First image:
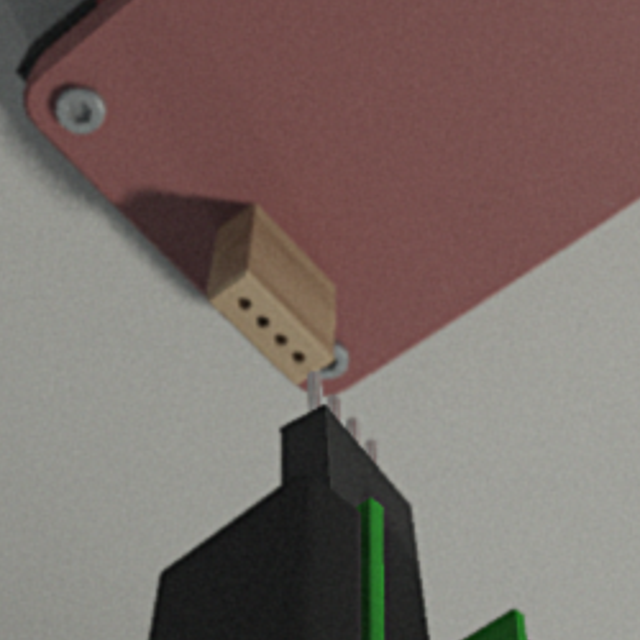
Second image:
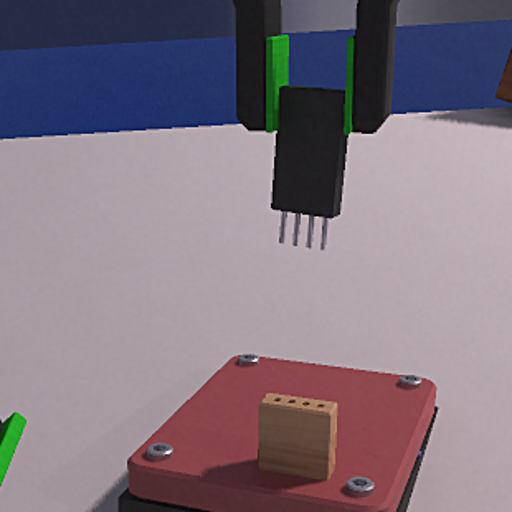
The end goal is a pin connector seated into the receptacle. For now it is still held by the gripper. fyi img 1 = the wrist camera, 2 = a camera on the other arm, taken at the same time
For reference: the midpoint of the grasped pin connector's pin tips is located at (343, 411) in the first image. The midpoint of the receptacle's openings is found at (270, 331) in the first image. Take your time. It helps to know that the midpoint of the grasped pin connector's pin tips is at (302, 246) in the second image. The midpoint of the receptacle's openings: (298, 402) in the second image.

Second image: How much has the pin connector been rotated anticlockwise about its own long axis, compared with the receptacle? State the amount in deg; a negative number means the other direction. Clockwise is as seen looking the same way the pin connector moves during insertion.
-7
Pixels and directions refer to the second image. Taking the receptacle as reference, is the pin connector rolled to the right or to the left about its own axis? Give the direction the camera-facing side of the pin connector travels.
Left
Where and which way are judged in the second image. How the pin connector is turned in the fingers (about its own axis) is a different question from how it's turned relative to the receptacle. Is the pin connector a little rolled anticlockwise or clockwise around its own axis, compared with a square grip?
Clockwise
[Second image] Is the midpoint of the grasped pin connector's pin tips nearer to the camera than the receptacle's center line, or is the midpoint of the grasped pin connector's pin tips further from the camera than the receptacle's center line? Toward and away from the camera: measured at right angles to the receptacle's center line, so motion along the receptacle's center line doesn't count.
Further
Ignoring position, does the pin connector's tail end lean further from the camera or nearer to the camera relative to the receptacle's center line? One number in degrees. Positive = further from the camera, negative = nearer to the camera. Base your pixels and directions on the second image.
1
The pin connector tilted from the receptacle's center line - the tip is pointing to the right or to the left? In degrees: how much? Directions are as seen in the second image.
3° left
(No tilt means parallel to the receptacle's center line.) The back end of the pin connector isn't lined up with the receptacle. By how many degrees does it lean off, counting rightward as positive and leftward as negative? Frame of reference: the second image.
+3°
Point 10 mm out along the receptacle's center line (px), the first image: (264, 398)
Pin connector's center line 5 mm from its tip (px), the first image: (346, 457)
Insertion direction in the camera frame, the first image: [-0.01, -0.49, 0.87]
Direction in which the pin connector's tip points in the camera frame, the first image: [-0.06, -0.51, 0.86]
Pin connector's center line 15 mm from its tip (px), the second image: (310, 156)
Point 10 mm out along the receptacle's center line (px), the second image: (300, 347)
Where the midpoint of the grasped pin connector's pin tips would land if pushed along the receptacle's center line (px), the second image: (298, 376)
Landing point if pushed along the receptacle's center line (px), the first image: (343, 241)
